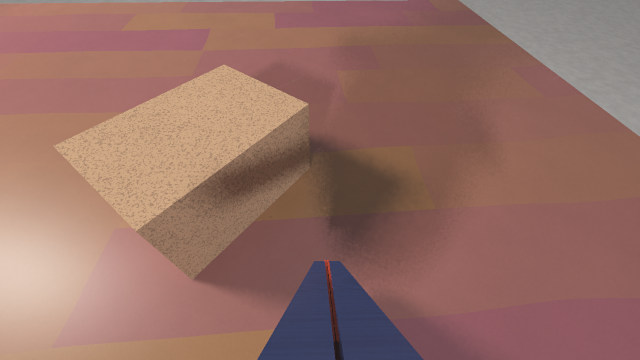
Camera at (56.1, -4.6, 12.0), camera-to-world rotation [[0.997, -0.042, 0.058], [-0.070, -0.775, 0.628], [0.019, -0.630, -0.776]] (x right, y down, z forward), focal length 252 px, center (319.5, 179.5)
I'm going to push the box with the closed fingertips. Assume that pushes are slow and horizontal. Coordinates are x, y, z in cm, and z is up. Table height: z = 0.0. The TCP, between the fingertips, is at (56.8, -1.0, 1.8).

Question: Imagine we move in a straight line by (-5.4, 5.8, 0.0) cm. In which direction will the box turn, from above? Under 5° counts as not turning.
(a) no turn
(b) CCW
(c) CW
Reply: a
